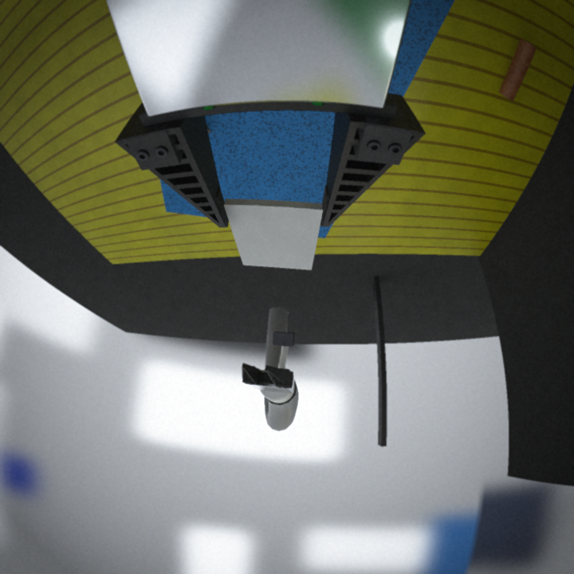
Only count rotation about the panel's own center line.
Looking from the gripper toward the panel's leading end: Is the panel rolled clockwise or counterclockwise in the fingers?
clockwise

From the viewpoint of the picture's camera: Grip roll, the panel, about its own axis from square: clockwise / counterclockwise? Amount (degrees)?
5° clockwise

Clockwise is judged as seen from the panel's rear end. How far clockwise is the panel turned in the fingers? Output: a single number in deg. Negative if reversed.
5

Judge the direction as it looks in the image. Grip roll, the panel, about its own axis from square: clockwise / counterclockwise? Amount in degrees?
5° clockwise
